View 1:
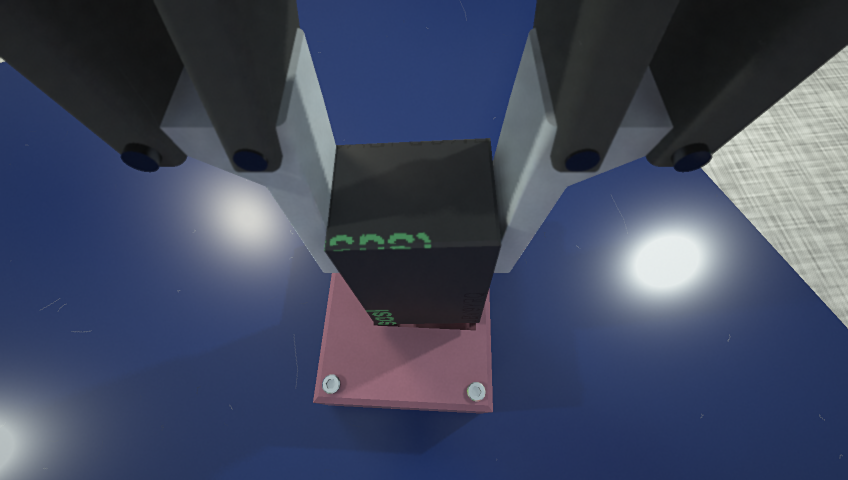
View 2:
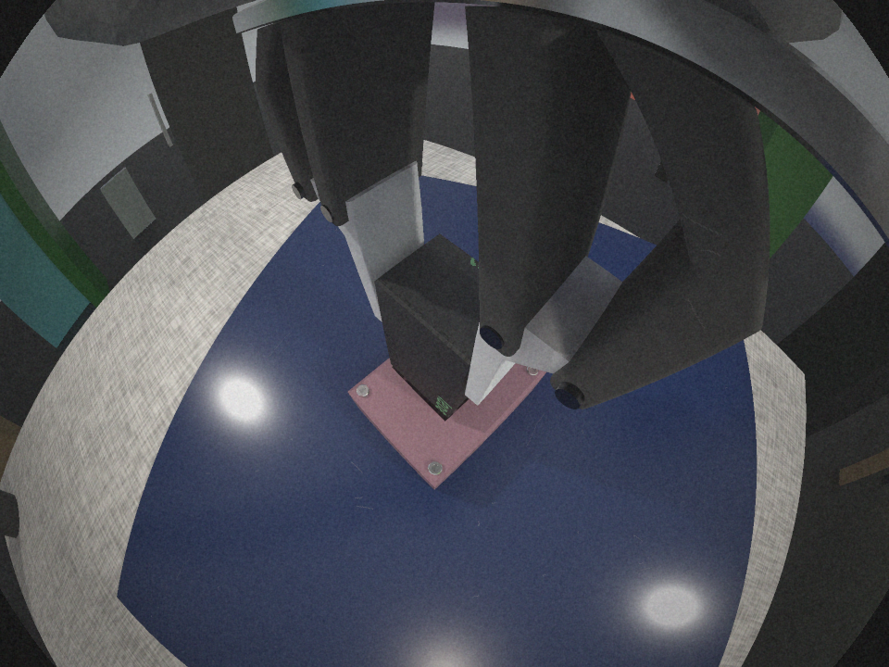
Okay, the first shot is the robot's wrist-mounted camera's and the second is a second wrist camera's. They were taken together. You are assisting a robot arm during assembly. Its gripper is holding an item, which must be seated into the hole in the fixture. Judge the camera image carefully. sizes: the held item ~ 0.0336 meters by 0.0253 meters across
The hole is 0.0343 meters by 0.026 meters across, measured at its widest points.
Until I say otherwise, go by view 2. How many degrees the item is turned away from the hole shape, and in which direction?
3° counterclockwise

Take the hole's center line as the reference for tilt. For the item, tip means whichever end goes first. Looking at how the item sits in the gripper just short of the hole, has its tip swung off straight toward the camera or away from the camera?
Its tip has swung 3° away from the camera.

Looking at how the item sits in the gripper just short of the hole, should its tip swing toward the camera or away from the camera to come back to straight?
Its tip should swing 3° toward the camera.

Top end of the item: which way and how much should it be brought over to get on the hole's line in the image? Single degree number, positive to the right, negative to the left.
-2°

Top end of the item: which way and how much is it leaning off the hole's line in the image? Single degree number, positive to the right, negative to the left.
2°
